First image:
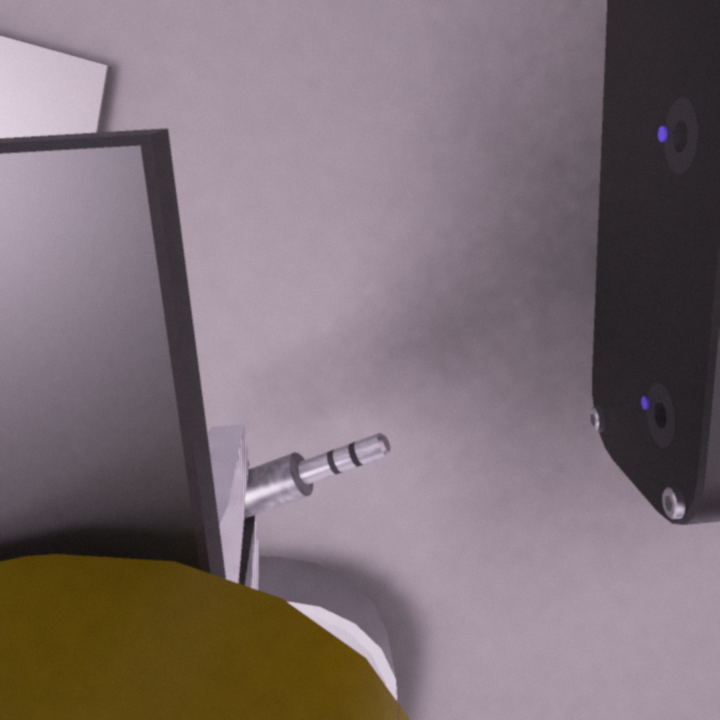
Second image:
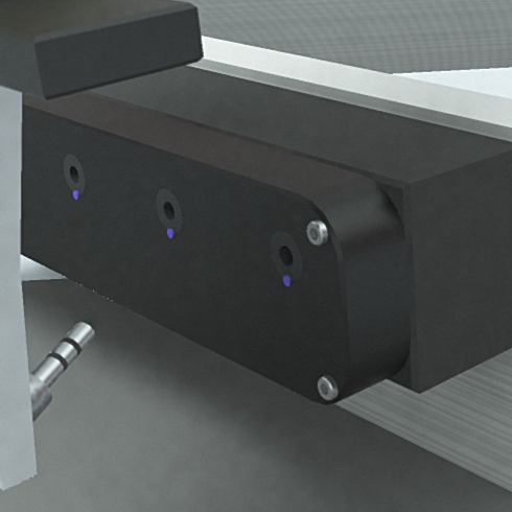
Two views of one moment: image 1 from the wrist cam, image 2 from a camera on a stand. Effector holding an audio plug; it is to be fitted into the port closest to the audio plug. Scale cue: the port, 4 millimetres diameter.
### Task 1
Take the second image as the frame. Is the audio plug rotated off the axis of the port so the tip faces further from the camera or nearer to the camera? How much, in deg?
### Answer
Further, 15.1°
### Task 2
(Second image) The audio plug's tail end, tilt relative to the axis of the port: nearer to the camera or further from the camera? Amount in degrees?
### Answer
Nearer, 15.1°
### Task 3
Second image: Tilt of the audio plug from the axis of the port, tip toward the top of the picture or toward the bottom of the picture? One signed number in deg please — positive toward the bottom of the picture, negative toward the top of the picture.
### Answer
-24.3
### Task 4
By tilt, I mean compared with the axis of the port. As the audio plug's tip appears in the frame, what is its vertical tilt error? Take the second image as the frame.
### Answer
Tip tilted up
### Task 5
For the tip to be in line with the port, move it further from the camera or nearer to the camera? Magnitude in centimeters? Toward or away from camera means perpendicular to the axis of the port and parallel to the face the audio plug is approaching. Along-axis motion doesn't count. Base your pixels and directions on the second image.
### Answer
Further, 0.05 cm
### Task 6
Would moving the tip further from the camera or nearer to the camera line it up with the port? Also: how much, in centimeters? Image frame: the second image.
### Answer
Further, 0.05 cm
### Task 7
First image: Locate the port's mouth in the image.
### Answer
(660, 415)
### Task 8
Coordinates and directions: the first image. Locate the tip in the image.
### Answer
(386, 443)
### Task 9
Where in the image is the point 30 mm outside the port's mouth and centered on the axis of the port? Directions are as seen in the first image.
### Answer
(454, 433)
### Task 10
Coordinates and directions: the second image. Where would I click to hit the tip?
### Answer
(87, 328)
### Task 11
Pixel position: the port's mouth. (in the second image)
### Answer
(286, 255)
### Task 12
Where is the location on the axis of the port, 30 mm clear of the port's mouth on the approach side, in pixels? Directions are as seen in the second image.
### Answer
(139, 307)
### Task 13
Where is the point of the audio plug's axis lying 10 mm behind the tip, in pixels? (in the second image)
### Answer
(48, 371)
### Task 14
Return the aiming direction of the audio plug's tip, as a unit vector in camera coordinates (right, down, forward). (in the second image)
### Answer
[0.31, -0.51, 0.80]
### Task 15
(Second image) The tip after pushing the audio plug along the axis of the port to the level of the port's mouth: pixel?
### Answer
(288, 257)
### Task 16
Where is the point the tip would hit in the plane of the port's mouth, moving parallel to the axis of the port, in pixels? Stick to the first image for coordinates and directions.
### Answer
(659, 418)
